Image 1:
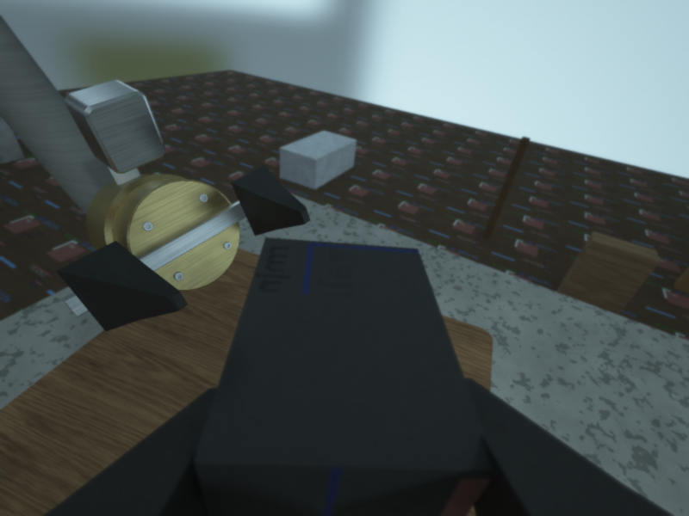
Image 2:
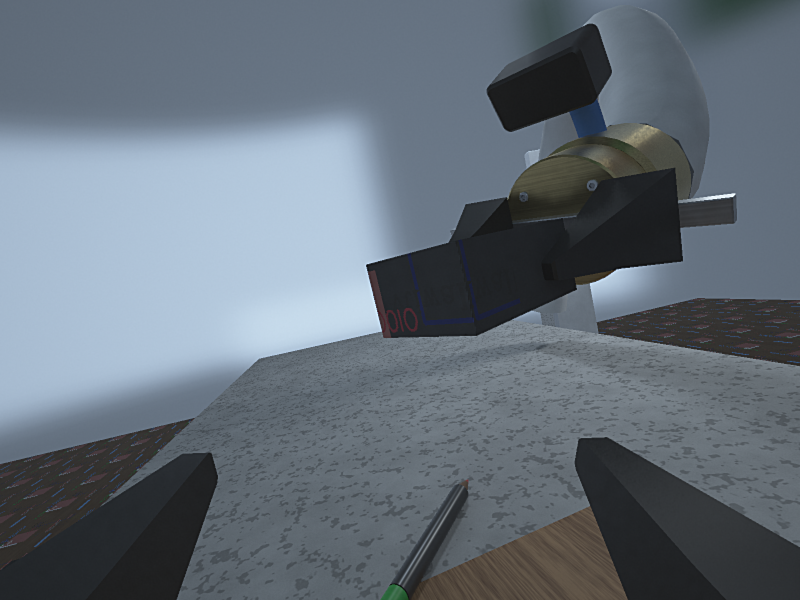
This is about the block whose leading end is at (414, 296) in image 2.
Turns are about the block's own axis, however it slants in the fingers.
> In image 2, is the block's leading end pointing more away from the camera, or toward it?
Toward
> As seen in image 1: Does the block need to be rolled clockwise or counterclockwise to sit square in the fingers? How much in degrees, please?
Counterclockwise, 7°
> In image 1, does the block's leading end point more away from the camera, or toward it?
Away
